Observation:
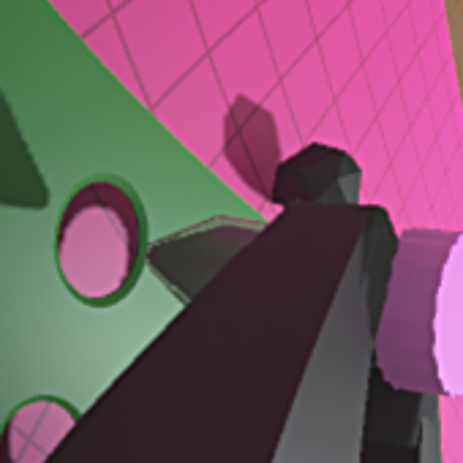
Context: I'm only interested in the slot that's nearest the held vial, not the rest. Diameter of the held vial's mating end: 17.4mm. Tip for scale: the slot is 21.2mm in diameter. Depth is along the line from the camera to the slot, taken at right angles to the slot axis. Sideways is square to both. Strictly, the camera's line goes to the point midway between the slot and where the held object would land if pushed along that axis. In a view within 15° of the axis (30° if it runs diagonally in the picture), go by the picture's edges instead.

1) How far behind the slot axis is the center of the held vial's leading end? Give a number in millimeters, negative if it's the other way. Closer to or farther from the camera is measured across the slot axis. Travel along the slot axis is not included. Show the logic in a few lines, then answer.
Tip at x=152, y=255, slot at x=104, y=241
Gap along the axis ≈ 15.2 mm
Pushed straight in, it lands at x=97, y=239
Its miss has a component of 6.8 px toward the viewer
Scale that way ≈ 3.99 px/mm
Offset = 6.8 / 3.99 = 1.7 mm
So: -1.7
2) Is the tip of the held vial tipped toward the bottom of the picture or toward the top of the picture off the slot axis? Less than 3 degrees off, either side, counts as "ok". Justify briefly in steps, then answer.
Tip at x=152, y=255
50 mm back along its center line: x=422, y=309
If it were straight, that would be at x=422, y=309
The difference has a component of 0.1 px toward the bottom of the picture
At about 7.46 px/mm, that's 0.1 / 7.46 = 0.0 mm
Its rear end leans asin(0.0 / 50) = 0° that way
So: ok
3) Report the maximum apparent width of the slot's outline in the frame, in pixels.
118 px
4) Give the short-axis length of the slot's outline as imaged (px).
82 px
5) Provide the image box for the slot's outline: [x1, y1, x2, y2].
[60, 181, 143, 299]
